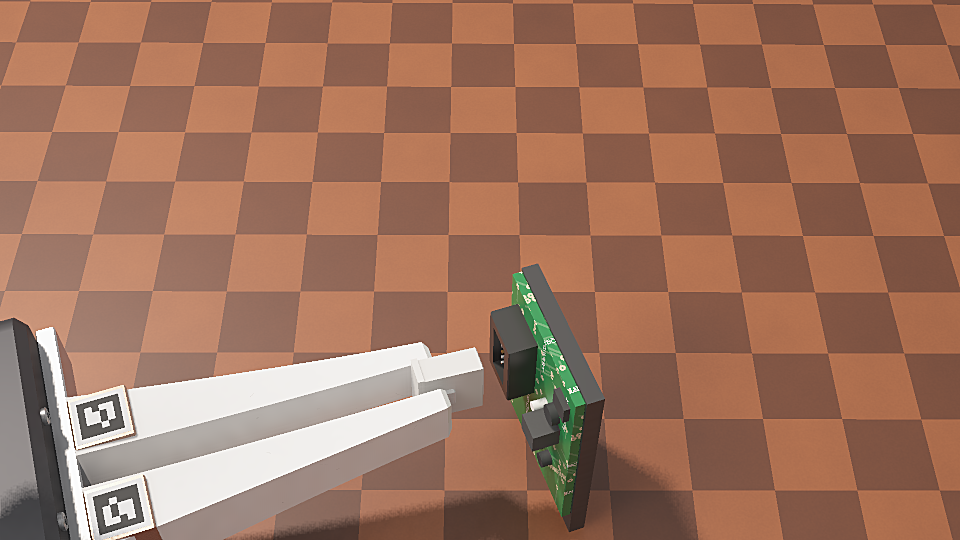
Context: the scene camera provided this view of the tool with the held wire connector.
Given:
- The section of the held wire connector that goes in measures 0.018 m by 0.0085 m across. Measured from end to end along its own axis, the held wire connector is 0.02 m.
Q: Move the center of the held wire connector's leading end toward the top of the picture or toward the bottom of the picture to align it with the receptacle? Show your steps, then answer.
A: Leading end at (479, 376), receptacle at (498, 357)
Gap along the axis ≈ 7.0 mm
Pushed straight in, it lands at (501, 370)
Its miss has a component of 13.3 px toward the bottom of the picture
Scale that way ≈ 3.3 px/mm
Offset = 13.3 / 3.3 = 4.0 mm
Final answer: up
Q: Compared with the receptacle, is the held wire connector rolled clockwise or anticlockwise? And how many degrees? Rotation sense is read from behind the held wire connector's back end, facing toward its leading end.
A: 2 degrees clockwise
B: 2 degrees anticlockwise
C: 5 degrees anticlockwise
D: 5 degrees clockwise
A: C
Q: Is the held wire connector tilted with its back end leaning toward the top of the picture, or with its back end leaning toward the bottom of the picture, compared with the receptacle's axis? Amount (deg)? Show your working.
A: Leading end at (479, 376)
20 mm back along its center line: (415, 391)
If it were straight, that would be at (416, 395)
The difference has a component of 4.2 px toward the top of the picture
At about 3.34 px/mm, that's 4.2 / 3.34 = 1.3 mm
Its back end leans asin(1.3 / 20) = 4° that way, so its leading end points toward the bottom of the picture
Final answer: up, 4 degrees
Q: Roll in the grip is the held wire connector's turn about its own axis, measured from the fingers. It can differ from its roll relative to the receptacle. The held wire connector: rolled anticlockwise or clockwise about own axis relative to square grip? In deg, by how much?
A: anticlockwise, 5 degrees
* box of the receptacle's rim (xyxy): [492, 327, 504, 385]
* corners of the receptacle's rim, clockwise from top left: (493, 327), (504, 351), (503, 385), (492, 362)
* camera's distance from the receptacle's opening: 37.2 cm
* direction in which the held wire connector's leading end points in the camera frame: [0.96, -0.20, 0.20]
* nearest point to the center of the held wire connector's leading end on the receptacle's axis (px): (476, 363)
